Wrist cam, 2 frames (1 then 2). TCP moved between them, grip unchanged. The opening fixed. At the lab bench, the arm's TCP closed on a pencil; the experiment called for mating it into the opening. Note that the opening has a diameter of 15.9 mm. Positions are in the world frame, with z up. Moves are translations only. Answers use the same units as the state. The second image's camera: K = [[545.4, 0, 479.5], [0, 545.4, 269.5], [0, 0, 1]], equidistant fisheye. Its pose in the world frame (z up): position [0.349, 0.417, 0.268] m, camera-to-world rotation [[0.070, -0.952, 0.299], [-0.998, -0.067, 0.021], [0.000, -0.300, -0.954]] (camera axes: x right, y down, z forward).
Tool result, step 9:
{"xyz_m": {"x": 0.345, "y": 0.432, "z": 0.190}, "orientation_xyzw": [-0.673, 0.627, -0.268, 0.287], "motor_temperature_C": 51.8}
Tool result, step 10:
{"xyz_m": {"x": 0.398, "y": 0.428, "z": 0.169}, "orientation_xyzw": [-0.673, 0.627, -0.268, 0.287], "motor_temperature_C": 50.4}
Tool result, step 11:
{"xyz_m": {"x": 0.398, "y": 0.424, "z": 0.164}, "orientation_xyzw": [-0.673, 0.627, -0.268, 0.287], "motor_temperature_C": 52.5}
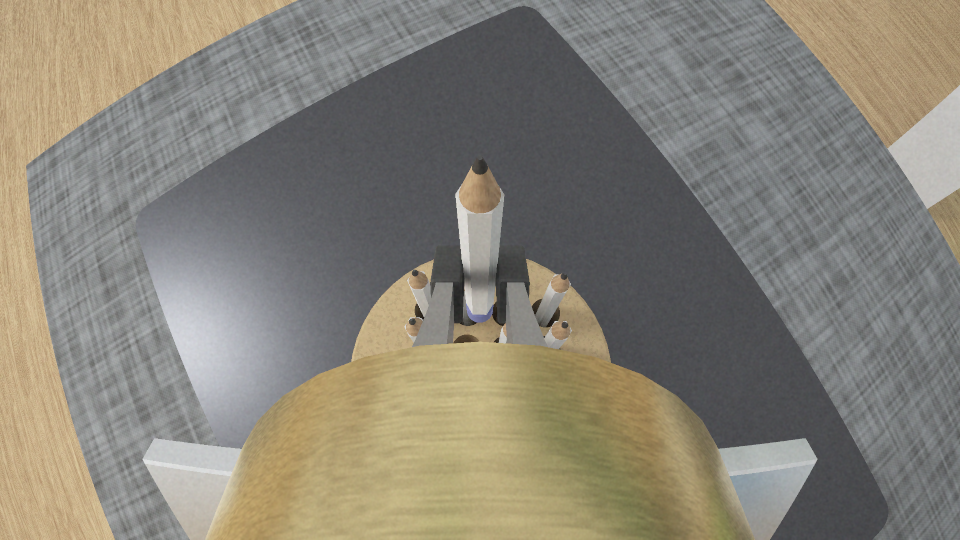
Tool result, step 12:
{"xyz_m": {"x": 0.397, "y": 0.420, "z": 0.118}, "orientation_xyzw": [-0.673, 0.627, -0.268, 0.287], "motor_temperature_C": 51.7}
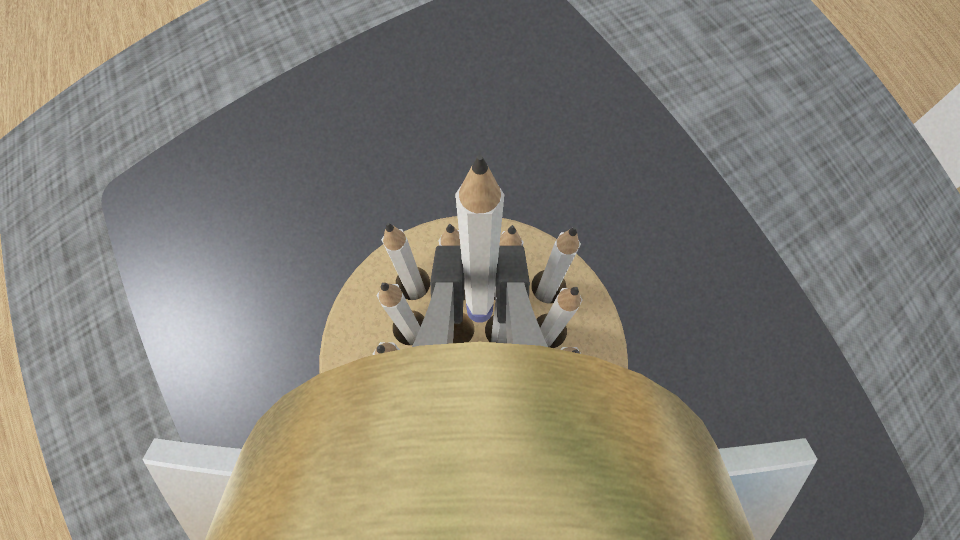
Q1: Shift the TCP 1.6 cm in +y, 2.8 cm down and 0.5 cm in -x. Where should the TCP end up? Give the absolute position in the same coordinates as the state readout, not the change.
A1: {"x": 0.392, "y": 0.436, "z": 0.090}
